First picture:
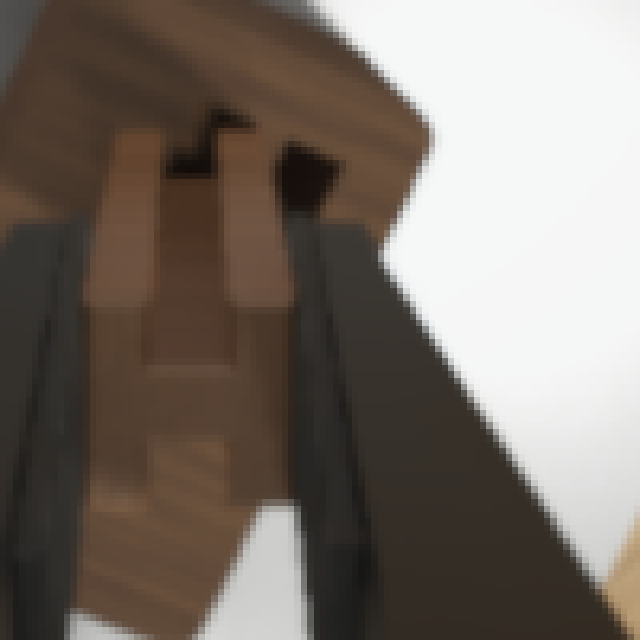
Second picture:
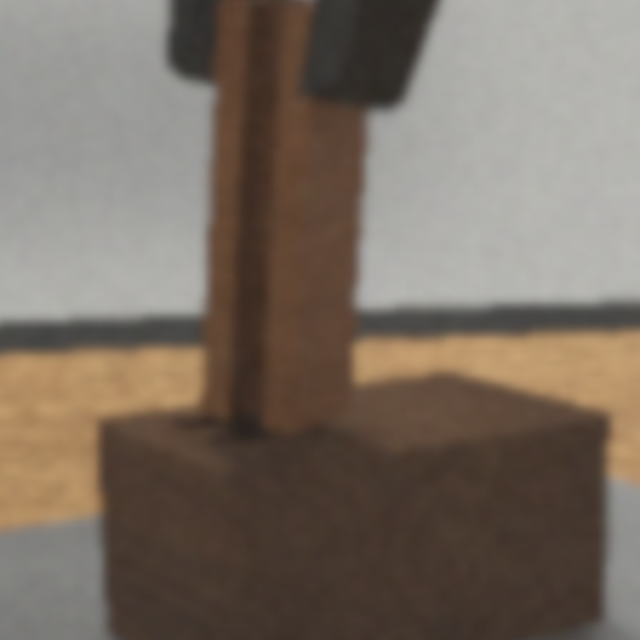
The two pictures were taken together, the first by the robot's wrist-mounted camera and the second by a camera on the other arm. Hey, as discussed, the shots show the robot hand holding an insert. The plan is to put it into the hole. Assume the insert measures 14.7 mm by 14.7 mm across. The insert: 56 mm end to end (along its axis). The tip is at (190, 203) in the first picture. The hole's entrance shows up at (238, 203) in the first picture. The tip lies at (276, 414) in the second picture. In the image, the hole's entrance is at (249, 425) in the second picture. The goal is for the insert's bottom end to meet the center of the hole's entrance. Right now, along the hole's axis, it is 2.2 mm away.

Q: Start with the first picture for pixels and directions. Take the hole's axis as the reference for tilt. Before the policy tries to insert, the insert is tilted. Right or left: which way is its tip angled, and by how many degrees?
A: Right, 4 degrees

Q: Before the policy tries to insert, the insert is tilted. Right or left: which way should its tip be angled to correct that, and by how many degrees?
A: Left, 4 degrees

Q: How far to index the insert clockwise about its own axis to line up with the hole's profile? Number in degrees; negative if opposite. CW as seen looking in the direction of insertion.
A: 25

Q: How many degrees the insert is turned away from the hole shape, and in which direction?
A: 25° counterclockwise

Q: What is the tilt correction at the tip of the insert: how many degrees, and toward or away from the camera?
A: 5° toward the camera

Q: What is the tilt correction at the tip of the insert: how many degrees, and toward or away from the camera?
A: 5° toward the camera

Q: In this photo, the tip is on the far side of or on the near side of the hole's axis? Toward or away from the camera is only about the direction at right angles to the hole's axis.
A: near side

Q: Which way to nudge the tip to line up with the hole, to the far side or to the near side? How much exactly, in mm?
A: far side, 3 mm
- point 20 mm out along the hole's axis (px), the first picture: (266, 271)
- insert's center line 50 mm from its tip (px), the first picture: (189, 376)
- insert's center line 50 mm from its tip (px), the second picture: (296, 41)
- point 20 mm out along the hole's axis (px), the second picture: (247, 279)
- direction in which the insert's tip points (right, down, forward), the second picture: [-0.11, 0.95, 0.31]
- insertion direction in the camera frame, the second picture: [-0.03, 0.98, 0.22]
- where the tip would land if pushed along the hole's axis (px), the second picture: (277, 430)
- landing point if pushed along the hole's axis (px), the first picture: (188, 196)
